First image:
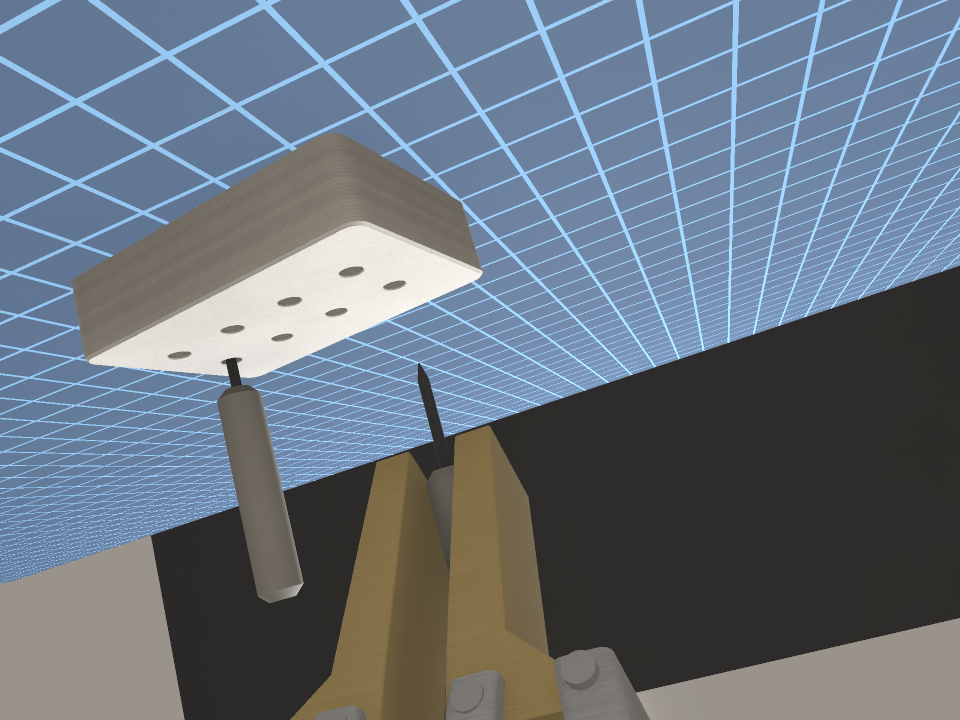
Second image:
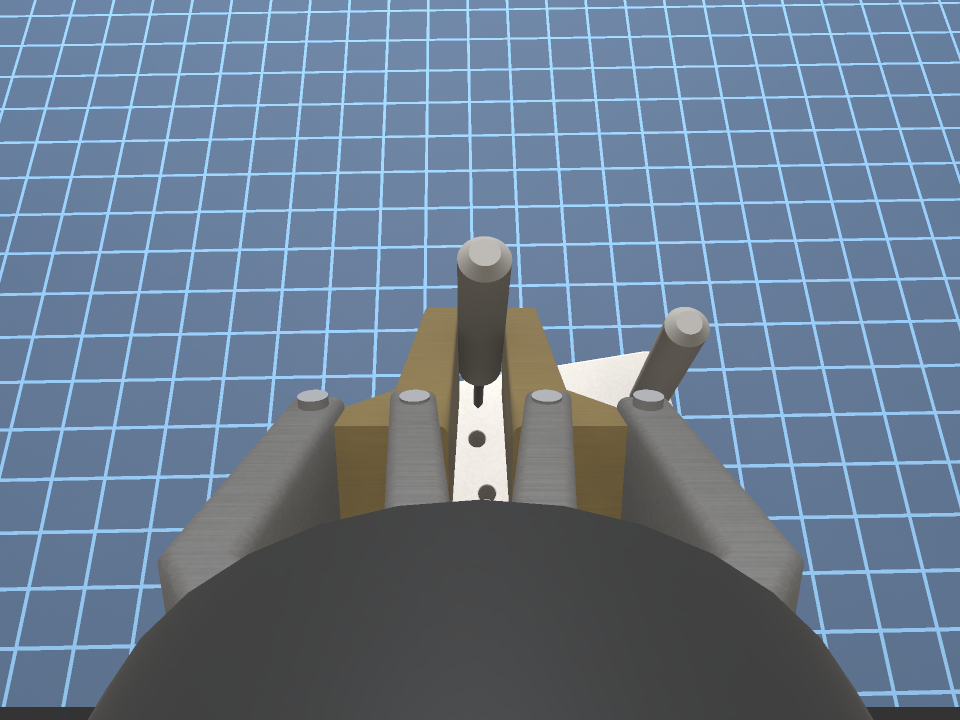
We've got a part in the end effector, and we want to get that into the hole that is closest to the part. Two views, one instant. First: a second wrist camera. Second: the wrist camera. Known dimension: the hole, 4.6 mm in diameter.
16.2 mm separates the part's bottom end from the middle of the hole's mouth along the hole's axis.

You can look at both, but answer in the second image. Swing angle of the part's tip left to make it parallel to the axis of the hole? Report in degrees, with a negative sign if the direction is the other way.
-1

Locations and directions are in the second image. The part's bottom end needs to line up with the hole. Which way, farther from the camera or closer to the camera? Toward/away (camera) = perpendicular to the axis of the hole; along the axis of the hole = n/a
closer

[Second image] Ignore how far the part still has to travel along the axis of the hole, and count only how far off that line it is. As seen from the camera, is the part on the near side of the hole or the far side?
far

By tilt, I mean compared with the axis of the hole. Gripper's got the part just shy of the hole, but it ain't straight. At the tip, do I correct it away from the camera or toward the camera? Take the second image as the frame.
Away

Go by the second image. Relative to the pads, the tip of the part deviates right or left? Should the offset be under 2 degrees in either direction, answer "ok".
ok
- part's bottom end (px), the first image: (418, 363)
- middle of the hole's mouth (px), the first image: (394, 285)
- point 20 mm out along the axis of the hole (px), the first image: (420, 378)
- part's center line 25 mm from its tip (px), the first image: (451, 484)
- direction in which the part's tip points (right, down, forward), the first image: [-0.27, -0.95, 0.18]
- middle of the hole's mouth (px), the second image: (477, 439)
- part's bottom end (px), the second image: (477, 407)
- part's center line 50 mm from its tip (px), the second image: (482, 306)
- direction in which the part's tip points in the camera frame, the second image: [-0.02, 0.44, 0.90]
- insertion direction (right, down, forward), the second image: [0.00, 0.41, 0.91]
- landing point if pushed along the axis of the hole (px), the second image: (478, 429)
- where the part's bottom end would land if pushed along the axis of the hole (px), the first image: (398, 289)

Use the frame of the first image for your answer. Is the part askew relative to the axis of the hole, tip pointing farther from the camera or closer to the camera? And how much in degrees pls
closer, 2 degrees

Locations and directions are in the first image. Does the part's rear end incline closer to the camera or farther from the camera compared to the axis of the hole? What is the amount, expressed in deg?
farther, 2 degrees
